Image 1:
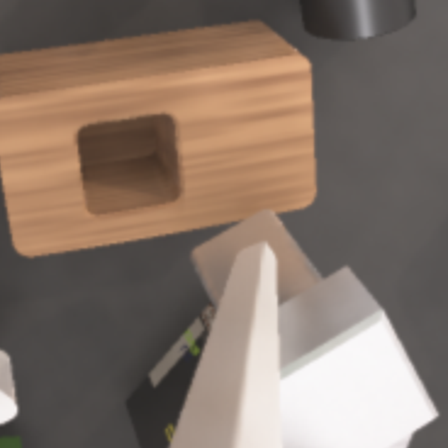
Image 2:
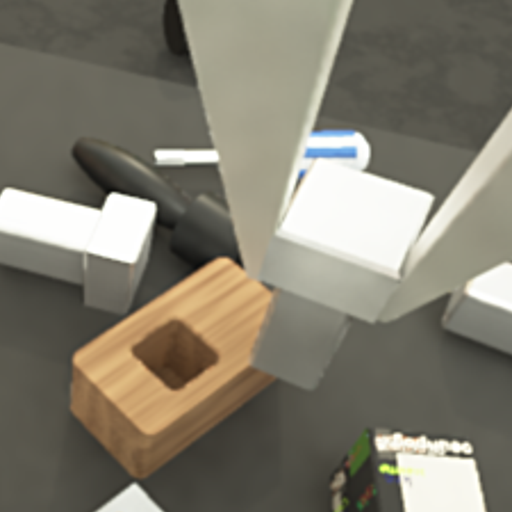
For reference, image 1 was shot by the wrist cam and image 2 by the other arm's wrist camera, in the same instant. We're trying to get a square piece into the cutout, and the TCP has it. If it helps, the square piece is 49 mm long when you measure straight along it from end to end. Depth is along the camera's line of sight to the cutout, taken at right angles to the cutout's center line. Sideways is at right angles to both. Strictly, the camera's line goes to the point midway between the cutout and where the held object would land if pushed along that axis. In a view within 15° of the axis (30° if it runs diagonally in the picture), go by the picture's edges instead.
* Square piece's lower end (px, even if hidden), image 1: [247, 261]
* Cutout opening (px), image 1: [130, 166]
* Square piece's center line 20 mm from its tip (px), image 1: [280, 315]
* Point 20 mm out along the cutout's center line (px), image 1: [152, 215]
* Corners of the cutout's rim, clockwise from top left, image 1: [75, 127], [174, 113], [183, 202], [87, 218]
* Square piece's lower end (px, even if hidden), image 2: [290, 355]
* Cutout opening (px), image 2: [175, 352]
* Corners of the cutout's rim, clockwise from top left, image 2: [127, 348], [176, 315], [223, 356], [174, 392]
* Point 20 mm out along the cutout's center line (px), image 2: [187, 303]
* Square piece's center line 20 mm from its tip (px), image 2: [313, 304]
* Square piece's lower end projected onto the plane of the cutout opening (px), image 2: [284, 366]
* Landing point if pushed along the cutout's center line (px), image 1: [239, 248]

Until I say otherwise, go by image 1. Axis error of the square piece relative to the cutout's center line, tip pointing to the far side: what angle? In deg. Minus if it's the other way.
1

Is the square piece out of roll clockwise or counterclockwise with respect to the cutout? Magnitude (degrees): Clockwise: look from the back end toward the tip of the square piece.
22° counterclockwise

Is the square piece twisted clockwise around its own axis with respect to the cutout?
No

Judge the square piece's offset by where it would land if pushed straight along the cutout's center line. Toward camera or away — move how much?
26.2 mm toward the camera.

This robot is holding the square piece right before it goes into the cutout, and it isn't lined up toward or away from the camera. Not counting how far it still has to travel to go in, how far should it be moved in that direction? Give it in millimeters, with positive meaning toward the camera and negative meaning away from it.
+26.2 mm
